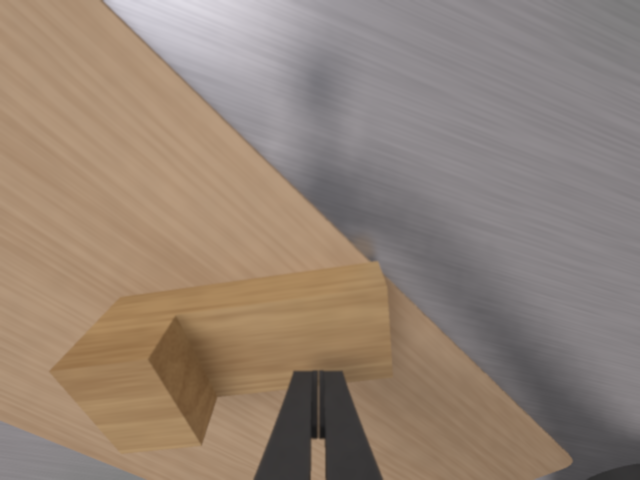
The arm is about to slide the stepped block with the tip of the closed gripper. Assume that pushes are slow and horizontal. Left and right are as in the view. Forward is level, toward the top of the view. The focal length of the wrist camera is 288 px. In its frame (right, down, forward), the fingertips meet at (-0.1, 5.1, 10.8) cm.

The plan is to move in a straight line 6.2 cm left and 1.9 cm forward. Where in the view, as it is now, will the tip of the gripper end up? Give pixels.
(138, 339)

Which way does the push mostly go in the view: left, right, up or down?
left

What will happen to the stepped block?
It slides, and turns counterclockwise by about 10° (seen from above).

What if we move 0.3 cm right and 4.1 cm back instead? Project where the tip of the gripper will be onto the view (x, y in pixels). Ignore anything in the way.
(324, 438)

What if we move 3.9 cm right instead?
(420, 375)

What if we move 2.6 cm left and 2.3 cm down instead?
(260, 330)

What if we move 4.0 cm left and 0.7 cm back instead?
(213, 389)
